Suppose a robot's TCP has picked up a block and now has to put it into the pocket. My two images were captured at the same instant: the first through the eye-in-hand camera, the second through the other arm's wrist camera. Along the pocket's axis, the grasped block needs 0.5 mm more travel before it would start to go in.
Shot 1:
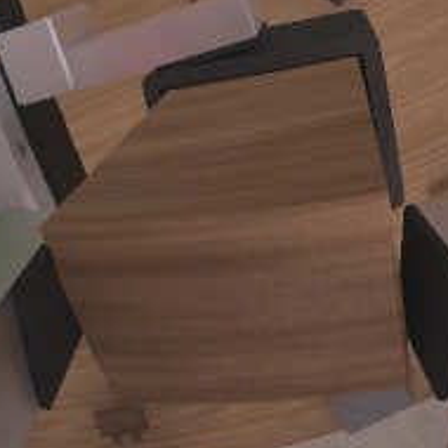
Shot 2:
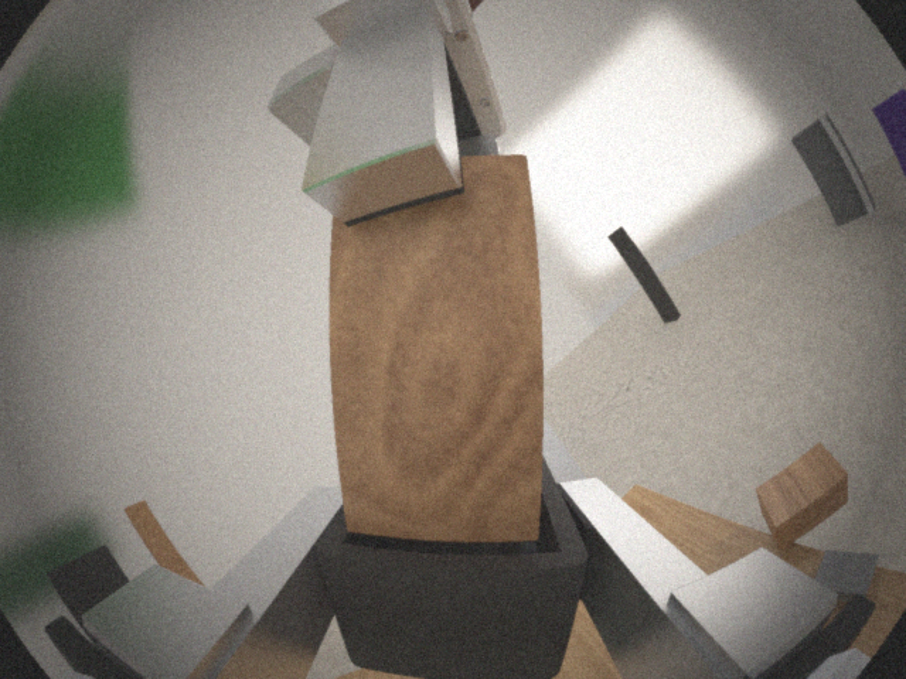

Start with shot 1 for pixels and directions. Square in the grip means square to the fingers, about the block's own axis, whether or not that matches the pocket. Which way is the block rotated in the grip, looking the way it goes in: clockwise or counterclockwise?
counterclockwise
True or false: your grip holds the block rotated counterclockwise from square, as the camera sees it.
True
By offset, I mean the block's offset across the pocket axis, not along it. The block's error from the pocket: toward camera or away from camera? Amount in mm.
Toward camera, 2 mm.
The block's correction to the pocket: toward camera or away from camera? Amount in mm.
Away from camera, 2 mm.
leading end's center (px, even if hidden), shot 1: x=275, y=140
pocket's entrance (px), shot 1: x=274, y=146
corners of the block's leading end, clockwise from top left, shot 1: x=172, y=91, x=354, y=58, x=376, y=183, x=204, y=209
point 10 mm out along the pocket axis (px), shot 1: x=271, y=161
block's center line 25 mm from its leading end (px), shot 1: x=265, y=181
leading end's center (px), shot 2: x=453, y=490
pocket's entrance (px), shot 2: x=460, y=493
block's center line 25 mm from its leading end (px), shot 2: x=450, y=399
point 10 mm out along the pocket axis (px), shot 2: x=459, y=458
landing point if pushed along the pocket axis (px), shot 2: x=453, y=492
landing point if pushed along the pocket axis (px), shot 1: x=275, y=139
